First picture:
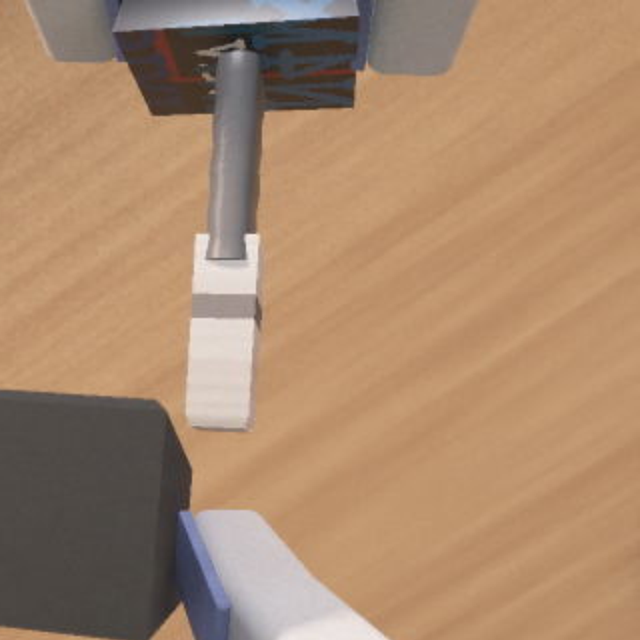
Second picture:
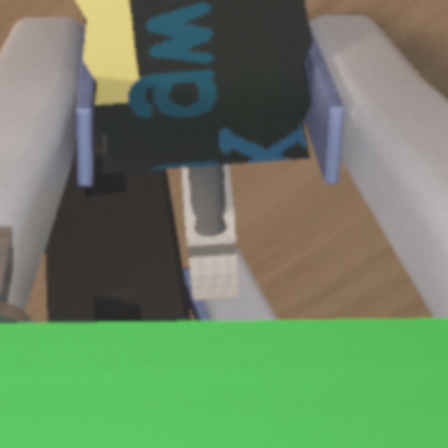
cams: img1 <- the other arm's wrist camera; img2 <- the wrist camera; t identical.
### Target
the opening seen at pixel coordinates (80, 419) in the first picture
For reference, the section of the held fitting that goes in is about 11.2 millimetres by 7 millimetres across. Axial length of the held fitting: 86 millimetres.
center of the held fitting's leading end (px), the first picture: [220, 429]
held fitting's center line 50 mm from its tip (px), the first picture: [245, 5]
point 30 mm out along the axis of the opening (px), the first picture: [103, 163]
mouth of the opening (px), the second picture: [118, 321]
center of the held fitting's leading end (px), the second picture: [213, 272]
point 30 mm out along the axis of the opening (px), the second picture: [100, 187]
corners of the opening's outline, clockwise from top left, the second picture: [92, 293], [138, 287], [145, 350], [97, 357]
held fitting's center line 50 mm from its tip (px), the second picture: [196, 42]
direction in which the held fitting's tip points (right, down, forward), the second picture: [0.08, 0.77, 0.63]
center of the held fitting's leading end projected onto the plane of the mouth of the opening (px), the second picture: [213, 274]
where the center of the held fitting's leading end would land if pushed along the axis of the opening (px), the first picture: [220, 435]
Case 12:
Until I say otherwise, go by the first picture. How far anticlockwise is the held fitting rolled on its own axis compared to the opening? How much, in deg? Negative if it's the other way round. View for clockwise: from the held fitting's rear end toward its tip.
-5.1
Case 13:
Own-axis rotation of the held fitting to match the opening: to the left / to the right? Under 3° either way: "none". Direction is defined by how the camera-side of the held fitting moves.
right
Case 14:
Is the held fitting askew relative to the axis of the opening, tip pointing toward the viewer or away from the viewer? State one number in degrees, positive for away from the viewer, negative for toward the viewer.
3.0
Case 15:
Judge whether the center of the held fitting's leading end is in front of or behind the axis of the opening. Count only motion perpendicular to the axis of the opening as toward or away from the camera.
behind
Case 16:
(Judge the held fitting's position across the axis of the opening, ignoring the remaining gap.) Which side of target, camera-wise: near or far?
Far.
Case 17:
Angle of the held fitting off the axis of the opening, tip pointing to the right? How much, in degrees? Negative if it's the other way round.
1.5
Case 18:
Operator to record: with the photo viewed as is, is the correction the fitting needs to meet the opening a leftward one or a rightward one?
Leftward
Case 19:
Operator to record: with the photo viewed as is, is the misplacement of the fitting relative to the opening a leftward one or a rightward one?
Rightward
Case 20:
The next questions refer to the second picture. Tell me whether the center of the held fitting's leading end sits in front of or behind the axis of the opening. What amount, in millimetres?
behind, 7.0 mm
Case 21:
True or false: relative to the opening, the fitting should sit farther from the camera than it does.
False
